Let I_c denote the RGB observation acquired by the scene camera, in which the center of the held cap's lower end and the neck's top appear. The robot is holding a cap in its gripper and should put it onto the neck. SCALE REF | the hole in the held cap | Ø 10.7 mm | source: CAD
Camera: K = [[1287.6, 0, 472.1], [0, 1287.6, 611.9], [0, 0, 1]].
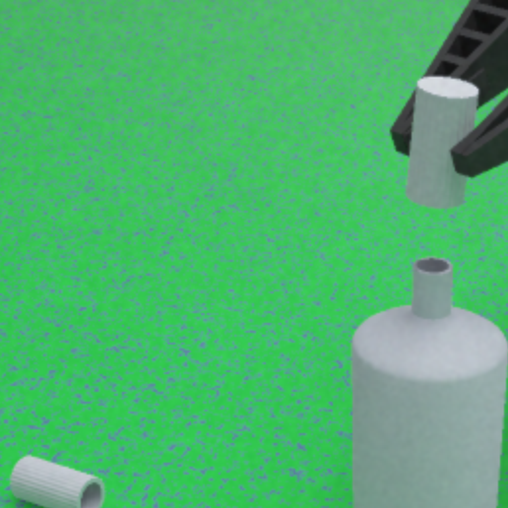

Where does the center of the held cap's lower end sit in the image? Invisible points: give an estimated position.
(434, 196)
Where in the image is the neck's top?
(433, 265)
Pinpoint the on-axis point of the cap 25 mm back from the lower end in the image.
(447, 90)
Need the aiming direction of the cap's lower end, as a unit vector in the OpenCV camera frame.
[-0.14, 0.77, 0.62]
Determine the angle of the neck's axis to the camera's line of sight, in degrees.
65°
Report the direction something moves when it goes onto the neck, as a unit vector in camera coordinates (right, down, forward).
[-0.05, 0.77, 0.64]
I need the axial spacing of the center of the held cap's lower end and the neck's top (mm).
17.5 mm
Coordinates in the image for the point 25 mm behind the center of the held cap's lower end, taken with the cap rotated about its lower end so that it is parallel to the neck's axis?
(438, 89)
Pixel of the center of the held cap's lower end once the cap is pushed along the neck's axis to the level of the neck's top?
(432, 265)
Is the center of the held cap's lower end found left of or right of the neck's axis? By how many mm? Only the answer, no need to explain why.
Left, 0.1 mm
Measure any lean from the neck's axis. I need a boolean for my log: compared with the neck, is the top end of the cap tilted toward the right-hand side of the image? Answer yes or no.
yes
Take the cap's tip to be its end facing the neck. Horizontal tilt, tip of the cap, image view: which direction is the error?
Left
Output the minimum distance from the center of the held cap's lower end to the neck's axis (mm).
0.2 mm
